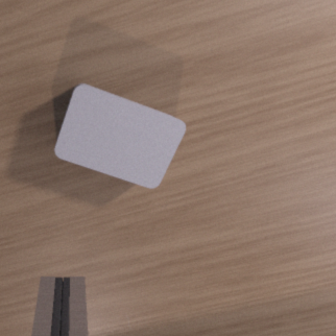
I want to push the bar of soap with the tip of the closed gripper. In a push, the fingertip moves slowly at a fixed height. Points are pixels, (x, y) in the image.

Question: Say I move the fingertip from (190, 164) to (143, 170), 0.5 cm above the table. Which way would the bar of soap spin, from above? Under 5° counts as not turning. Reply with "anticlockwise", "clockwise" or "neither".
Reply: clockwise
